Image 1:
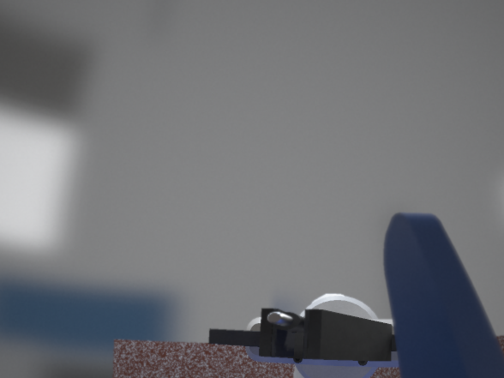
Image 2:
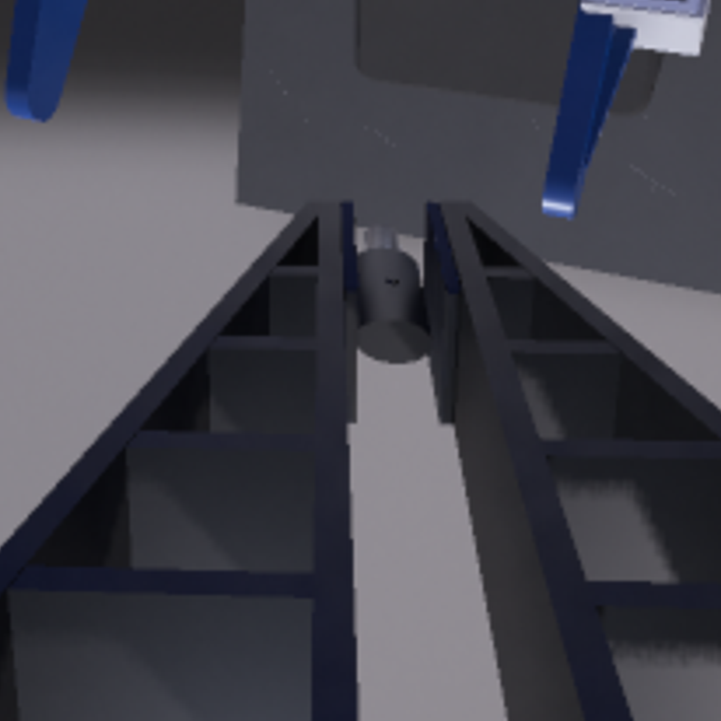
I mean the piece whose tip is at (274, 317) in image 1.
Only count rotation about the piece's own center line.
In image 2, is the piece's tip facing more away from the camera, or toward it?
Away
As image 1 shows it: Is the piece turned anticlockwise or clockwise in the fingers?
Anticlockwise
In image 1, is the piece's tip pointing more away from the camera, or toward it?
Toward
